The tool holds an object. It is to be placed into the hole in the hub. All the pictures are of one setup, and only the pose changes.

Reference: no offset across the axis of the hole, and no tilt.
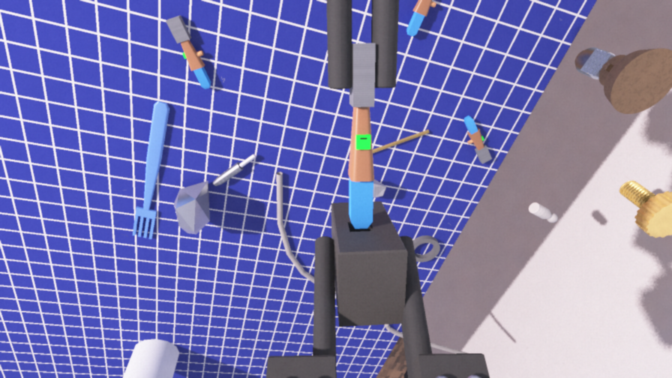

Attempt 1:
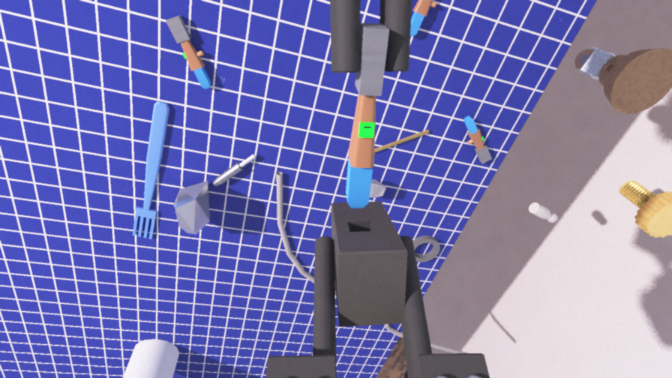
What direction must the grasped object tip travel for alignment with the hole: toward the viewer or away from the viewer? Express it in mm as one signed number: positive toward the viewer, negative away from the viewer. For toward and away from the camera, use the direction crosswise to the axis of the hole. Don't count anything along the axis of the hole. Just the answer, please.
5

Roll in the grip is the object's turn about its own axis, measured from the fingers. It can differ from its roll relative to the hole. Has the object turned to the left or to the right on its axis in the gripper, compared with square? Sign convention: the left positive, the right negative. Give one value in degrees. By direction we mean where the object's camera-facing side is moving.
9

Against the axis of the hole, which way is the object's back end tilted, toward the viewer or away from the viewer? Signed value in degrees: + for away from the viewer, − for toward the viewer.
-13

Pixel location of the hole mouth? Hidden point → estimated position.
[360, 226]

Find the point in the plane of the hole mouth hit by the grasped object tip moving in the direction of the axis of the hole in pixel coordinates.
[356, 220]

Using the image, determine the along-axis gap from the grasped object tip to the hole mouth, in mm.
6 mm

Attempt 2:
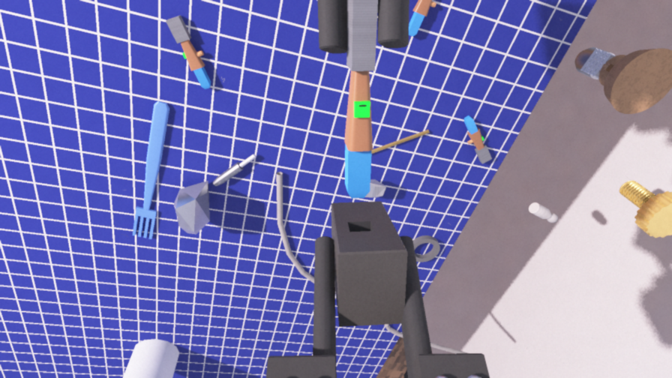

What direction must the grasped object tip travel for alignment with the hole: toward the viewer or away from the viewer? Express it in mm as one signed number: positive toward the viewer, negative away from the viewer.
-1

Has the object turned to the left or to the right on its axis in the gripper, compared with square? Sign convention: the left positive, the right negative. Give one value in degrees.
-28

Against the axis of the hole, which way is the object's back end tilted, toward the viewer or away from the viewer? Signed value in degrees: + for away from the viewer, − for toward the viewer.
-8

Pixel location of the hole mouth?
[360, 226]

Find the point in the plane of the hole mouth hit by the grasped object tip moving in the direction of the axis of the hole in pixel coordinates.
[356, 227]

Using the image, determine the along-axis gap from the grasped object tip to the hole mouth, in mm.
11 mm

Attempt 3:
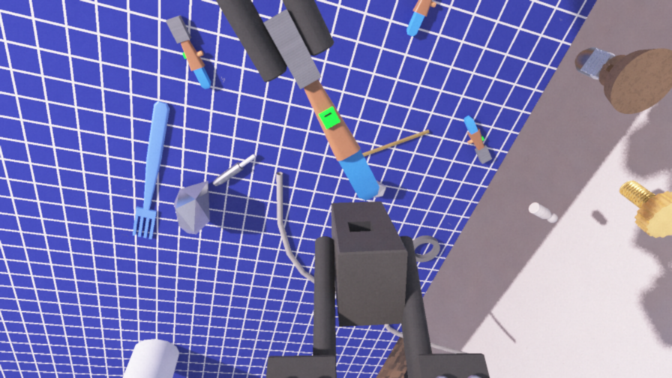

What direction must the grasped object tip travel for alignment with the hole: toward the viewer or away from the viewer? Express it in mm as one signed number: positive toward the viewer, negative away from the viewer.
-4

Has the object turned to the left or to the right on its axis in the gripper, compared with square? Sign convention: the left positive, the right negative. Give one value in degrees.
-4

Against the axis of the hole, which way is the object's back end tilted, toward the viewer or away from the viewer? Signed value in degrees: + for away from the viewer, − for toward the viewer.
-14

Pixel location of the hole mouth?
[360, 226]

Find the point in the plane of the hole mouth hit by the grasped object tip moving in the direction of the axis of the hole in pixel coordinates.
[369, 232]

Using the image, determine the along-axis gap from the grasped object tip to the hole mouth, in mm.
12 mm

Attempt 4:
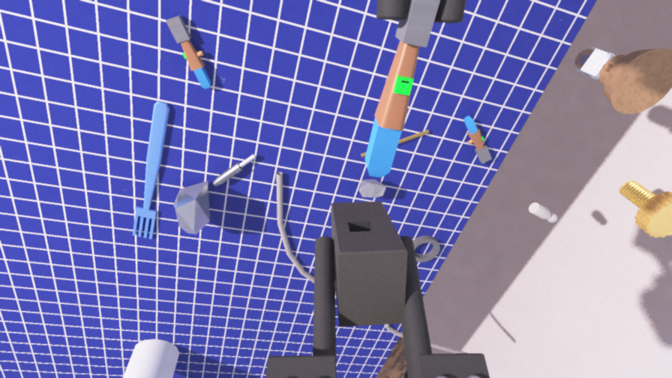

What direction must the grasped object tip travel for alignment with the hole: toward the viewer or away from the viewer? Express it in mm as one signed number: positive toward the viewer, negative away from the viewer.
-1

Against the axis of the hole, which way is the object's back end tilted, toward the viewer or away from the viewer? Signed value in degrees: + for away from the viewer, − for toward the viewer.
-11

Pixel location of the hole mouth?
[360, 226]

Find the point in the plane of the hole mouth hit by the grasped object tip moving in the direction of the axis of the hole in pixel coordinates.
[373, 227]

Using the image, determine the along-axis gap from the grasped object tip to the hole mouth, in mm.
18 mm

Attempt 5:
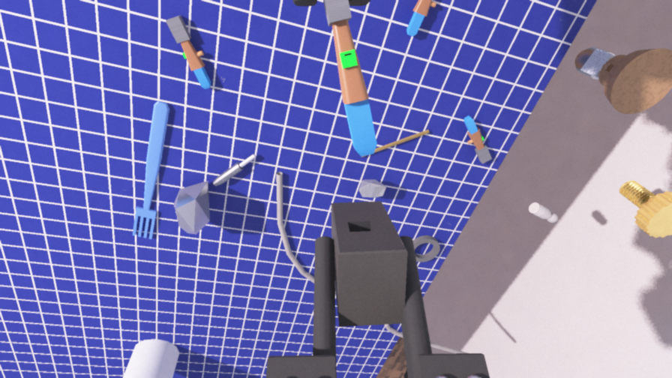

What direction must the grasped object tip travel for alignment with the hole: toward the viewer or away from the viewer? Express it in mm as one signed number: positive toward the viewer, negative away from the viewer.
3

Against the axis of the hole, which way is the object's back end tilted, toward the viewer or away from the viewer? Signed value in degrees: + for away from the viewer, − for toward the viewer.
-2

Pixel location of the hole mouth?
[360, 226]

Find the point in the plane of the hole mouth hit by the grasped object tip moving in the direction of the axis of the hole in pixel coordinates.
[365, 222]

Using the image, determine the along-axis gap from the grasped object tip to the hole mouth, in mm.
23 mm

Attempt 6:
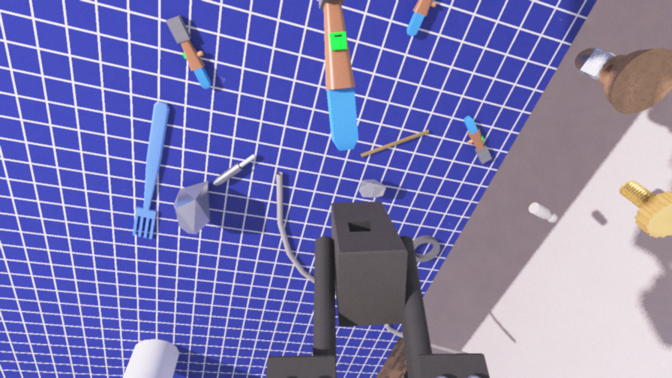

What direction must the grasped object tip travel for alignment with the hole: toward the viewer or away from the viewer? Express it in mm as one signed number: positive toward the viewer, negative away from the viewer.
-5

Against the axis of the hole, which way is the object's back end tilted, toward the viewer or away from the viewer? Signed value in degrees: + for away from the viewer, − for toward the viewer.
4

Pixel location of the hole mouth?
[360, 226]

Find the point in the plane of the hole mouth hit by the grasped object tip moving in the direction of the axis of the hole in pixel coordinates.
[346, 233]

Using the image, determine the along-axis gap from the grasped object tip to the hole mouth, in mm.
27 mm

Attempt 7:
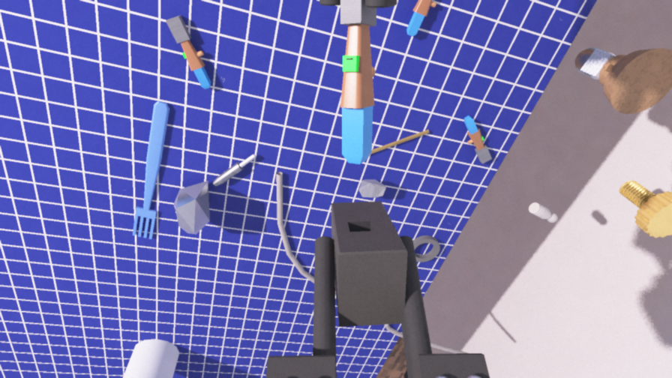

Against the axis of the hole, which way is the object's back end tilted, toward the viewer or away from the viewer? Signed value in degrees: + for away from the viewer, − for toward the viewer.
0

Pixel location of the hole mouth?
[360, 226]

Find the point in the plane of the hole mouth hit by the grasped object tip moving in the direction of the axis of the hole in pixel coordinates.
[356, 226]

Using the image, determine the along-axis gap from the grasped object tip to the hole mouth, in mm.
21 mm
